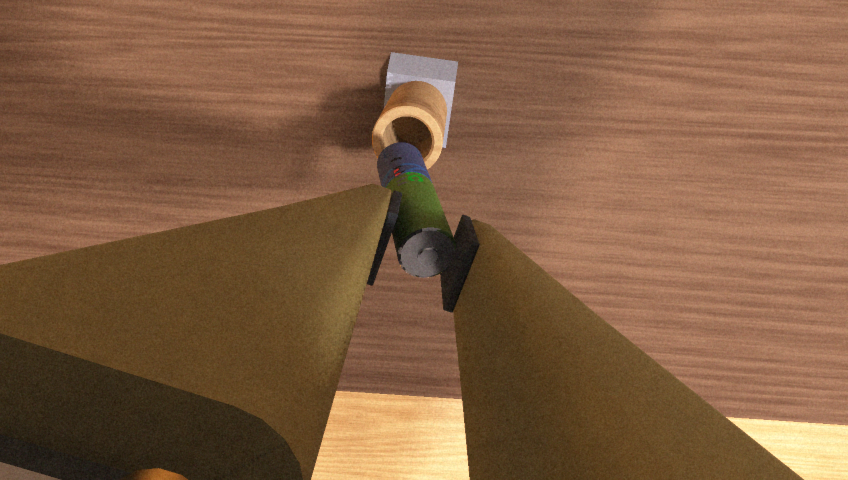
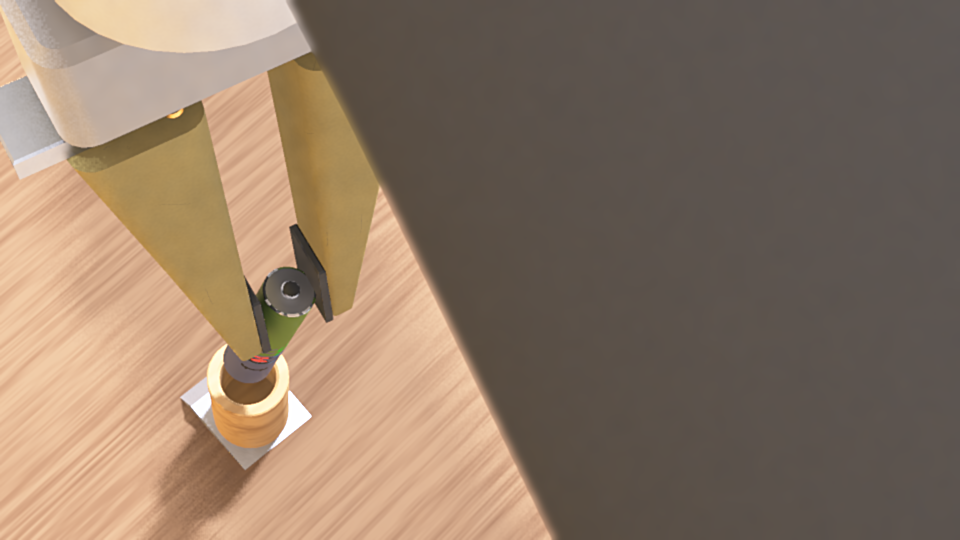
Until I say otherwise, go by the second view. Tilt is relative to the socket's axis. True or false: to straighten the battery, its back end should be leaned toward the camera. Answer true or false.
true
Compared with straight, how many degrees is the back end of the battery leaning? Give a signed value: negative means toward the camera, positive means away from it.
+4°
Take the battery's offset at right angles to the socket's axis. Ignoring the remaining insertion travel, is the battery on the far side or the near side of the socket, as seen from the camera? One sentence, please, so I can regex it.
It is on the near side.
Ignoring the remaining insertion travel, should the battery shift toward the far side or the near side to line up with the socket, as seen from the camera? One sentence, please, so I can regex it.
It should shift toward the far side.
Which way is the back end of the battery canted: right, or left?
It's canted right.
